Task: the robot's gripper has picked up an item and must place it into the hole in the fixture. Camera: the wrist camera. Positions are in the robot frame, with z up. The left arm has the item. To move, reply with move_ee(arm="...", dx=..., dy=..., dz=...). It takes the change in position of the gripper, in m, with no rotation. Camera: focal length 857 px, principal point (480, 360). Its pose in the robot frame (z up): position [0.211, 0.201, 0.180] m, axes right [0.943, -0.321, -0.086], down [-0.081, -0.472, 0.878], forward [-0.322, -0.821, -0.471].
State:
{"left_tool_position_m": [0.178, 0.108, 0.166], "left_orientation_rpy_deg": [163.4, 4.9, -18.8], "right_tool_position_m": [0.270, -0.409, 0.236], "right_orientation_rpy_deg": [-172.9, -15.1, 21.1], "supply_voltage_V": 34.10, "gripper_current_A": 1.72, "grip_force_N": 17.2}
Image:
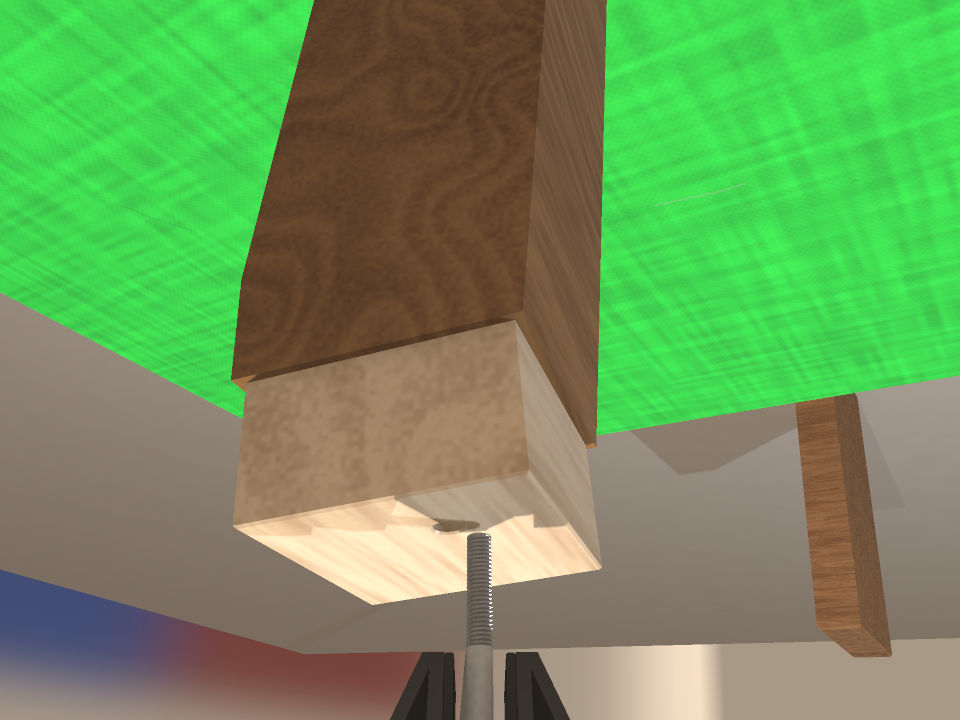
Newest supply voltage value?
34.10 V
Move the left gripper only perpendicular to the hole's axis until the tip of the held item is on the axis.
move_ee(arm="left", dx=-0.003, dy=0.001, dz=0.001)
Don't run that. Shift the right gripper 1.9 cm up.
move_ee(arm="right", dx=0.000, dy=0.000, dz=0.019)
